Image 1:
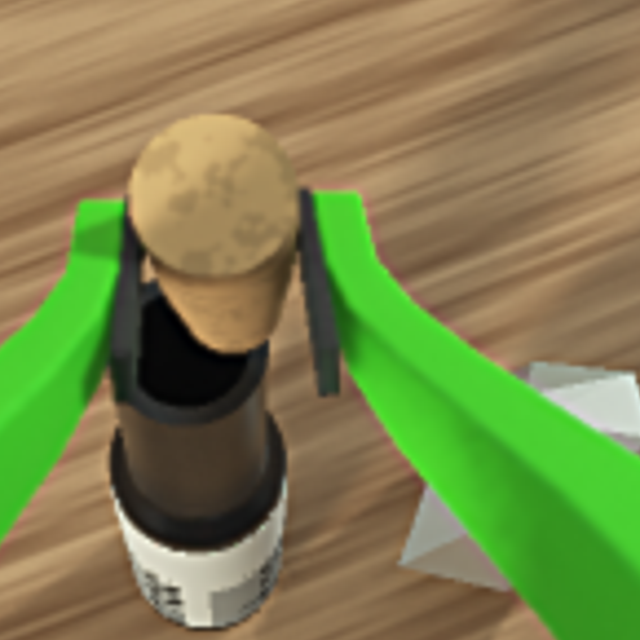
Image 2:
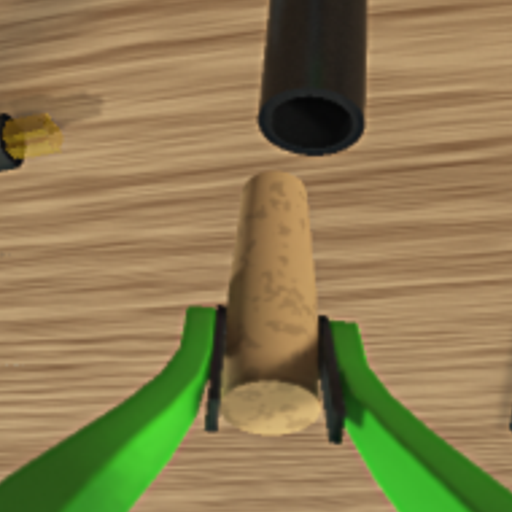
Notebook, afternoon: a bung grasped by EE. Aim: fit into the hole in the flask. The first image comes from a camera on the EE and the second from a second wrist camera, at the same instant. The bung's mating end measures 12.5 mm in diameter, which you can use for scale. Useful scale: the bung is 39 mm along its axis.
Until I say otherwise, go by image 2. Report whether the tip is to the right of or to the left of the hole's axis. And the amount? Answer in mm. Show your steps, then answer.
Tip at [274, 193], hole at [311, 123]
Gap along the axis ≈ 15.2 mm
Pushed straight in, it lands at [280, 116]
Its miss has a component of 31.1 px to the left
Scale that way ≈ 6.24 px/mm
Offset = 31.1 / 6.24 = 5.0 mm
Answer: left, 5.0 mm
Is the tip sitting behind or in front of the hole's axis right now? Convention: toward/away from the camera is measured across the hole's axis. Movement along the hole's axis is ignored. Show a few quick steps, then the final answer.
Image 2: tip at [274, 193], hole at [311, 123]
Image 1: tip at [233, 302], hole at [186, 348]
Let g be the gap along the axis, d the offset away from image 2's camera, and s the offset to the right in image 2
s ≈ -5.0 mm
In image 2 it looks 11.0 mm out along the axis: 0.77 g + 0.63 d + 0.01 s = 11.0
In image 1 it looks 4.0 mm out along the axis: 0.32 g + 0.95 d = 4.0
Solving: g = 15.1 mm, d = -0.9 mm
Answer: in front
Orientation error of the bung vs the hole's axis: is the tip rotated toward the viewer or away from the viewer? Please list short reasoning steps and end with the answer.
If it were straight, the bung would be seen about 54° from end-on
It's seen about 47° from end-on
Its tail end leans 54 - 47 = 7° toward the viewer, so its tip points away from the viewer
Answer: away
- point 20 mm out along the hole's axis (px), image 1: [180, 280]
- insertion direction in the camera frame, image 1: [-0.01, 0.41, 0.91]
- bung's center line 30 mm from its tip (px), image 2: [271, 354]
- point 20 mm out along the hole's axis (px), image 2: [305, 225]
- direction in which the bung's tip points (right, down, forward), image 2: [0.00, -0.79, 0.61]
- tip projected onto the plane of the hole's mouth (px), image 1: [234, 352]
